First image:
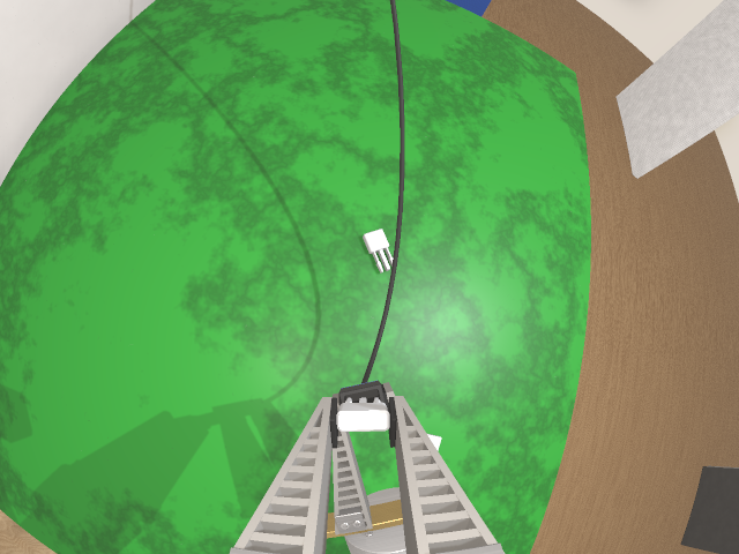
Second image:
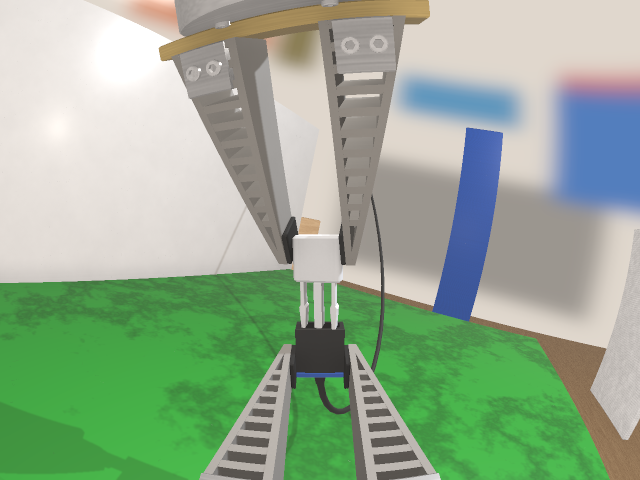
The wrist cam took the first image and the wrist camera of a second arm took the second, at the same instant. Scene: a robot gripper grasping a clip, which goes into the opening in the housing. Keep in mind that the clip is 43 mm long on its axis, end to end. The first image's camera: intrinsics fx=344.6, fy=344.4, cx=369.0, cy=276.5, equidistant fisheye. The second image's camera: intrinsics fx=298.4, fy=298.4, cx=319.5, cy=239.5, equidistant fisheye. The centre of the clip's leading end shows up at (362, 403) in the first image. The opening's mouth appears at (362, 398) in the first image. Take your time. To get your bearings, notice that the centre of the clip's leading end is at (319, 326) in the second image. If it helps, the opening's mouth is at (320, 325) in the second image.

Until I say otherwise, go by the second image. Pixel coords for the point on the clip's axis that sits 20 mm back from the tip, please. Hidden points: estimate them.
(318, 285)

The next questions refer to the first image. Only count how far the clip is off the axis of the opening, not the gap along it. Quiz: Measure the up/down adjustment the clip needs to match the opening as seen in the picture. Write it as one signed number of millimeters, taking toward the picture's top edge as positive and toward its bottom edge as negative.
+2.5 mm

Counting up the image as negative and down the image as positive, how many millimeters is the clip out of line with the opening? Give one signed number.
+2.5 mm

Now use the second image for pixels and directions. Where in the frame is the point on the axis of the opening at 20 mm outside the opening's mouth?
(320, 284)

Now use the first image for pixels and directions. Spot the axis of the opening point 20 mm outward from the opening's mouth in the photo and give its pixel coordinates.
(362, 403)

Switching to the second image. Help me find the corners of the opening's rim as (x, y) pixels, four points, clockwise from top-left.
(300, 322), (339, 322), (340, 327), (299, 327)

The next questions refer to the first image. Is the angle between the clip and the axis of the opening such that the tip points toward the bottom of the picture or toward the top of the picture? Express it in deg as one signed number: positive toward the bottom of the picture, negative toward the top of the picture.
-2

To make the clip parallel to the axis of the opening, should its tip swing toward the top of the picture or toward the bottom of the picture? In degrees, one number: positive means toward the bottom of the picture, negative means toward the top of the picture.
2

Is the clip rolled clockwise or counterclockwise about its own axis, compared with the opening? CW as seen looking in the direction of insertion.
Clockwise

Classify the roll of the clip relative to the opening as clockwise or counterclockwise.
Clockwise

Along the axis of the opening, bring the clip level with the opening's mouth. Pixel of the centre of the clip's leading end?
(362, 403)

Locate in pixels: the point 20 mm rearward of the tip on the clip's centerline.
(363, 410)

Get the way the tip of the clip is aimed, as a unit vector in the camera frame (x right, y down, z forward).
[-0.02, 0.18, 0.98]

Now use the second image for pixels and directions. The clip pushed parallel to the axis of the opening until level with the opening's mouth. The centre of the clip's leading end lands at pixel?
(319, 327)

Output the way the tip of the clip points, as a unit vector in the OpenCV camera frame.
[0.02, 0.99, 0.10]

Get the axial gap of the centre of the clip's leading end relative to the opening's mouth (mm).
0.4
